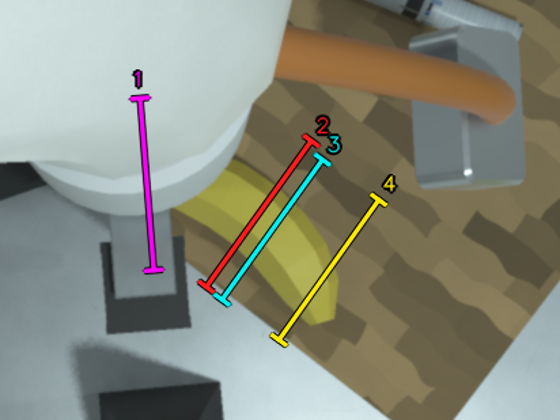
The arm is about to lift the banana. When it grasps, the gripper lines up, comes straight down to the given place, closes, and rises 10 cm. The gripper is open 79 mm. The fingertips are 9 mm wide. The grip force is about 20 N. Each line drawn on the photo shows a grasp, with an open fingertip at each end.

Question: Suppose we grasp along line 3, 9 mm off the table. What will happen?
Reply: It's held firmly, and lifts cleanly.
